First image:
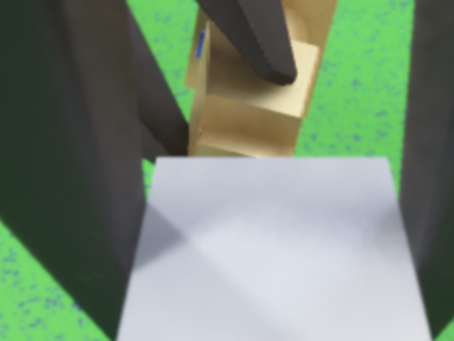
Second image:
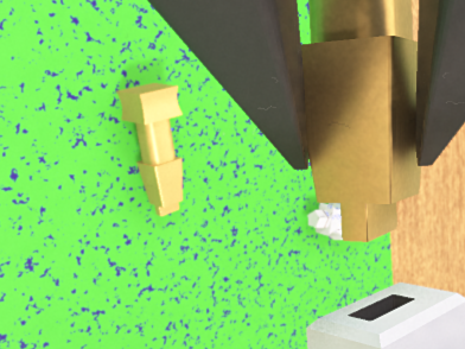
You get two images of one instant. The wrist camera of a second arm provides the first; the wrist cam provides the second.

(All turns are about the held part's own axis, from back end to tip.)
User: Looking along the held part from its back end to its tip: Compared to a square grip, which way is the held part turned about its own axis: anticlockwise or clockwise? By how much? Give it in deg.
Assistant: Clockwise, 25.4°

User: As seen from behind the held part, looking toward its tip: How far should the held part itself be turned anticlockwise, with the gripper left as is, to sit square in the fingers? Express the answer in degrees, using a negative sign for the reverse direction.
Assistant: +25.4

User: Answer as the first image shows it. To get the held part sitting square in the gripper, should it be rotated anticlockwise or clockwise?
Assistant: Clockwise

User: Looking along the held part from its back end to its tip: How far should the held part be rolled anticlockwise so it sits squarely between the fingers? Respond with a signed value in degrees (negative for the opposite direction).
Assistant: +25.4
